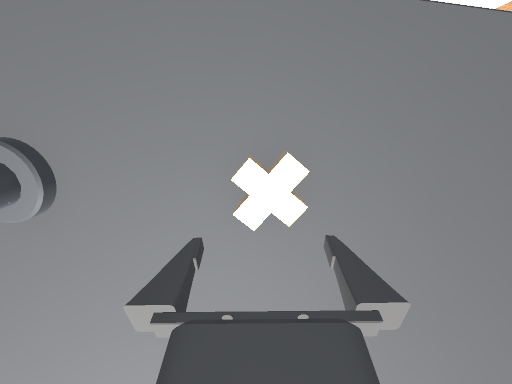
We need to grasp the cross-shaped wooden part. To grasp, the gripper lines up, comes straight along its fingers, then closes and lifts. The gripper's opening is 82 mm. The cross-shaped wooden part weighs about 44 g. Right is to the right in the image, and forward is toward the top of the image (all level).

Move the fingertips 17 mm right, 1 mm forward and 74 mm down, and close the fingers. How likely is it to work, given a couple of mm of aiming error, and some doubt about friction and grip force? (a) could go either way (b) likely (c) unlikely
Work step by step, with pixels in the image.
Open fingertips: (238, 204) and (323, 202)
Their height above the table: 32 mm
Way in: clear.
Between the pads: nothing. They close 12 mm short of it.
Answer: c
